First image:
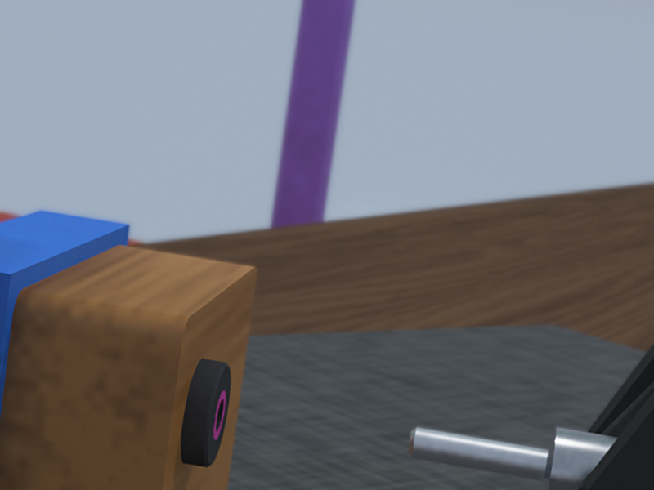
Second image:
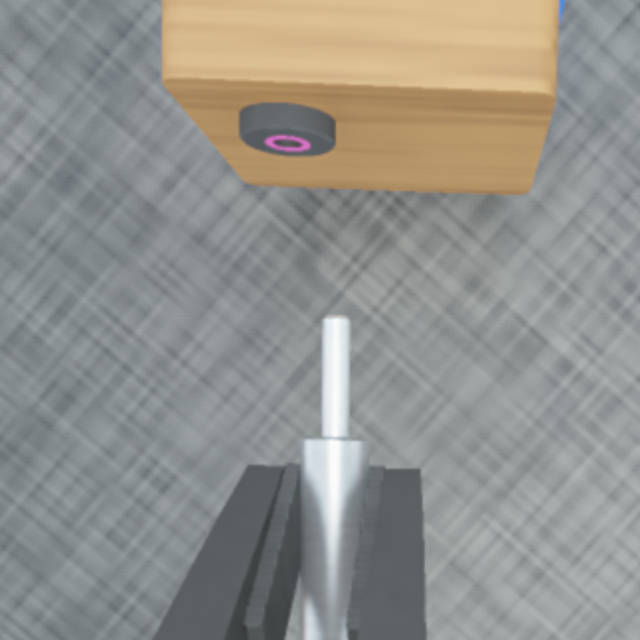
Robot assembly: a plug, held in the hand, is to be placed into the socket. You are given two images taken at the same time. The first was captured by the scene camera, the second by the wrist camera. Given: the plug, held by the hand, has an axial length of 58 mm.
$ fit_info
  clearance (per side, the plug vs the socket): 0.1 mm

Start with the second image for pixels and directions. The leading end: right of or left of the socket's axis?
Right

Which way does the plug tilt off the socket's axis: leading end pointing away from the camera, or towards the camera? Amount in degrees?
0°
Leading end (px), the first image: [409, 441]
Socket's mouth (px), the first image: [219, 415]
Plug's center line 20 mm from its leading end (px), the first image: [565, 469]
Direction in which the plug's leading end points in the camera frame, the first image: [-0.98, -0.16, 0.11]
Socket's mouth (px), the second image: [287, 143]
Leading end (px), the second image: [336, 316]
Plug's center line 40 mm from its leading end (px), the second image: [334, 587]
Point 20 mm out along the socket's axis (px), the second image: [287, 287]
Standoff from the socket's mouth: 23.7 mm
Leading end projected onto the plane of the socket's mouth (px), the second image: [338, 147]
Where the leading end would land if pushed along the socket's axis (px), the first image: [228, 410]

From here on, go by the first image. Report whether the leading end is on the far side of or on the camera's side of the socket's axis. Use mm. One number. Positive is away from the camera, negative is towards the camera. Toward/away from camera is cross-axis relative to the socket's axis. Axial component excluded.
7.0
